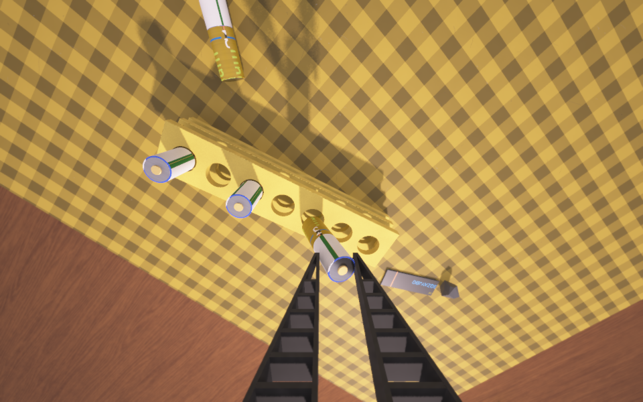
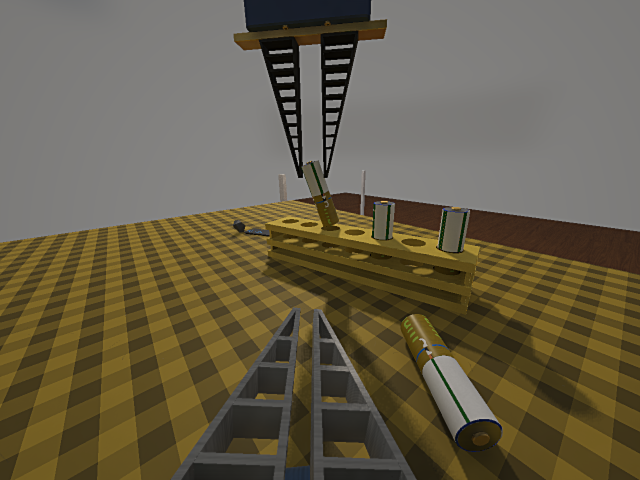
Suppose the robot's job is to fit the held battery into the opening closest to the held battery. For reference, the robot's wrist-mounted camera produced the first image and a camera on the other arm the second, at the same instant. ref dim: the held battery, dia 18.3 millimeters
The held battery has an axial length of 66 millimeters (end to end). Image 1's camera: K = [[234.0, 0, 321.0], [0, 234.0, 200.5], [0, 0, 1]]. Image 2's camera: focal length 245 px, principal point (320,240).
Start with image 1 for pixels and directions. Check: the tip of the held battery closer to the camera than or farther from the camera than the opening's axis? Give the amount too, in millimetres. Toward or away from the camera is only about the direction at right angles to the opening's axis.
4 mm farther

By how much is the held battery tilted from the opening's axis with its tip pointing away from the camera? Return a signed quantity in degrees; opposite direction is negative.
5

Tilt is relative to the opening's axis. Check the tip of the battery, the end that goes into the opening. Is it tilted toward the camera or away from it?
Away from it

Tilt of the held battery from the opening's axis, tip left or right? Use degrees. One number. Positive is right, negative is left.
-18

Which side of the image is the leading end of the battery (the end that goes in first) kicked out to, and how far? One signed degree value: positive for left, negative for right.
18°
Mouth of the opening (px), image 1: (312,219)
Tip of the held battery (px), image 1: (312,226)
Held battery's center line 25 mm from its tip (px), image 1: (321,239)
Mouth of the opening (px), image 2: (330,228)
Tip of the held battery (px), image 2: (331,223)
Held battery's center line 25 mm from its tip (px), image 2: (323,201)
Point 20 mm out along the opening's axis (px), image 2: (330,209)
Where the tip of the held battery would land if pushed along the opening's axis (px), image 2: (331,227)
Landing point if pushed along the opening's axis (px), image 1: (312,223)

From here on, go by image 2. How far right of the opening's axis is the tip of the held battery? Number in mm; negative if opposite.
1
